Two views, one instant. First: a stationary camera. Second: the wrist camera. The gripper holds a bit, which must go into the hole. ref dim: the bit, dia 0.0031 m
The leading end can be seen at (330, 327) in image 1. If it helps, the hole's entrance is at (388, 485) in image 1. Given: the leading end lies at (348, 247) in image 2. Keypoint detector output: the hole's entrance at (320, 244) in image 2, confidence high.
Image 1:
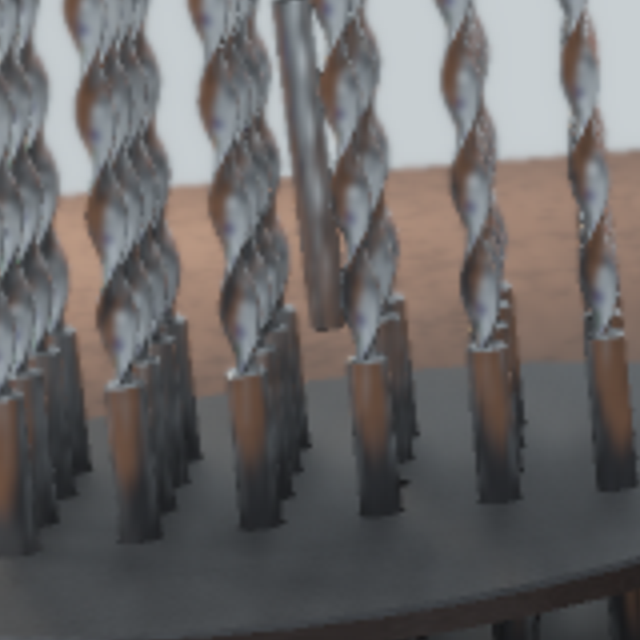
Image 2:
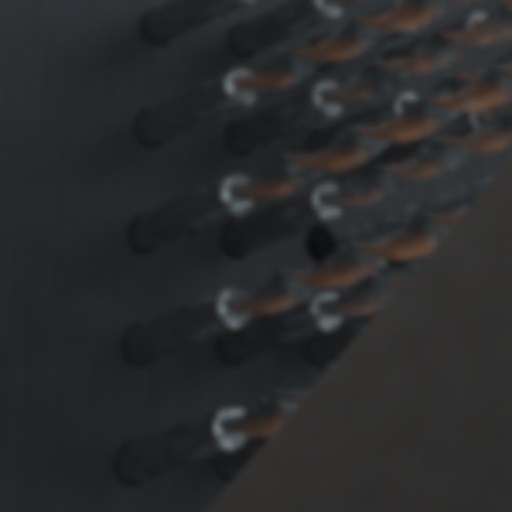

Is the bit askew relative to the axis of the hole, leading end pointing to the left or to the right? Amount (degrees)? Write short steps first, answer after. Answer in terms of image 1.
Leading end at (330, 327)
20 mm back along its center line: (300, 82)
If it were straight, that would be at (305, 81)
The difference has a component of 4.9 px to the left
At about 12.89 px/mm, that's 4.9 / 12.89 = 0.4 mm
Its back end leans asin(0.4 / 20) = 1° that way, so its leading end points to the right
Answer: right, 1°

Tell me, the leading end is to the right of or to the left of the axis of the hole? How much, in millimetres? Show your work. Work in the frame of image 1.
Leading end at (330, 327), hole at (388, 485)
Gap along the axis ≈ 11.7 mm
Pushed straight in, it lands at (344, 470)
Its miss has a component of 41.8 px to the left
Scale that way ≈ 12.86 px/mm
Offset = 41.8 / 12.86 = 3.3 mm
Answer: left, 3.3 mm

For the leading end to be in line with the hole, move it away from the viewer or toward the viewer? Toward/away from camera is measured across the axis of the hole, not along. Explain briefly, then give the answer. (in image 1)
Image 1: leading end at (330, 327), hole at (388, 485)
Image 2: leading end at (348, 247), hole at (320, 244)
Let g be the gap along the axis, d the offset away from image 1's camera, and s the offset to the right in image 1
s ≈ -3.3 mm
In image 1 it looks 13.0 mm out along the axis: 0.98 g + 0.22 d = 13.0
In image 2 it looks 2.0 mm out along the axis: 0.67 g - 0.72 d + 0.2 s = 2.0
Solving: g = 11.7 mm, d = 7.2 mm
Answer: toward

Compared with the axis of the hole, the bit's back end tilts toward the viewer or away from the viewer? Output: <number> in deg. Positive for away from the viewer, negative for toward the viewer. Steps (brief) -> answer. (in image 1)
If it were straight, the bit would be seen about 80° from end-on
It's seen about 79° from end-on
Its back end leans 80 - 79 = 1° toward the viewer, so its leading end points away from the viewer
Answer: -1
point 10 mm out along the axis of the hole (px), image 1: (375, 360)
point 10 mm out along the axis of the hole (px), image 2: (397, 213)
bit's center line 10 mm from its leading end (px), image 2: (433, 217)
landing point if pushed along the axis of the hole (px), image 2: (255, 285)
